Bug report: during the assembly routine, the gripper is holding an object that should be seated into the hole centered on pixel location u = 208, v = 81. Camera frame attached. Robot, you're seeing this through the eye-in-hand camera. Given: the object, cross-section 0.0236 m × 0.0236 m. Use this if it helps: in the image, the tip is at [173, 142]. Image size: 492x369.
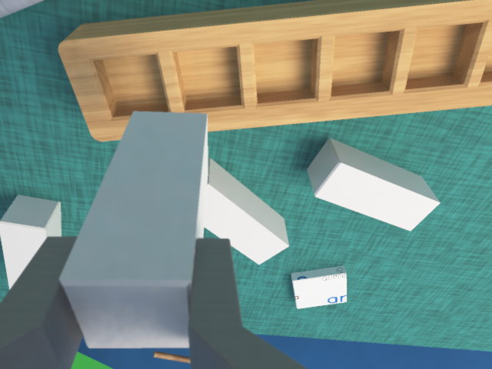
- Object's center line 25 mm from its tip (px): [163, 188]
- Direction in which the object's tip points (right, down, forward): [-0.03, -0.62, 0.78]
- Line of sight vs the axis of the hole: 23°
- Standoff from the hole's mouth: 36 mm
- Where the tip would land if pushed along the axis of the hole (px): [182, 96]
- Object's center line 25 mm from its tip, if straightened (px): [164, 188]
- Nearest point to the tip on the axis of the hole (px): [205, 124]

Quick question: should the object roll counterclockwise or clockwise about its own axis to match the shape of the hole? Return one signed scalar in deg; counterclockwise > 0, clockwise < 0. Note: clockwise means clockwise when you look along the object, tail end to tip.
8

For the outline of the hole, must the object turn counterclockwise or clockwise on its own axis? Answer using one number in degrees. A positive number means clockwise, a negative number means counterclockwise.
-8

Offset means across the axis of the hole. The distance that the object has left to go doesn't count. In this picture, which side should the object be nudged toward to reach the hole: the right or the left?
It should be nudged toward the right.

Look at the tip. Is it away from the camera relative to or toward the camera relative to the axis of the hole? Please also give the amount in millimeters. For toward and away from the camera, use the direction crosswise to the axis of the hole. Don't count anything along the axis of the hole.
9 mm away

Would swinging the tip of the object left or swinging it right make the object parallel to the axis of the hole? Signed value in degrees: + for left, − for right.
1

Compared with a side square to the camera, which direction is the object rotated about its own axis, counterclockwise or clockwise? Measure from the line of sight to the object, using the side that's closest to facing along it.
Counterclockwise
